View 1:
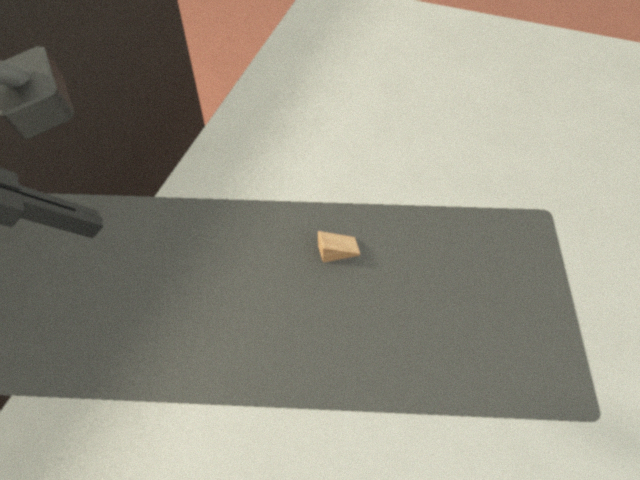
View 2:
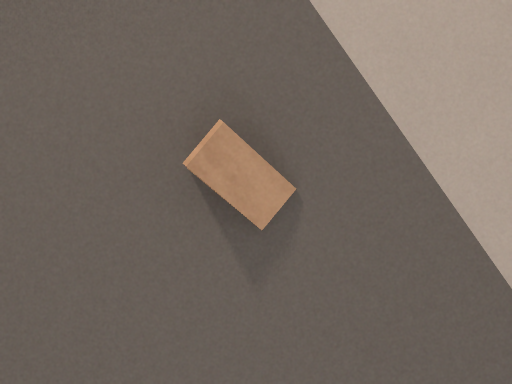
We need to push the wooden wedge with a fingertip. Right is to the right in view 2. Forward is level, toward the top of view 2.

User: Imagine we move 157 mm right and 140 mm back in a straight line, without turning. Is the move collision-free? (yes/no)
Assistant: yes
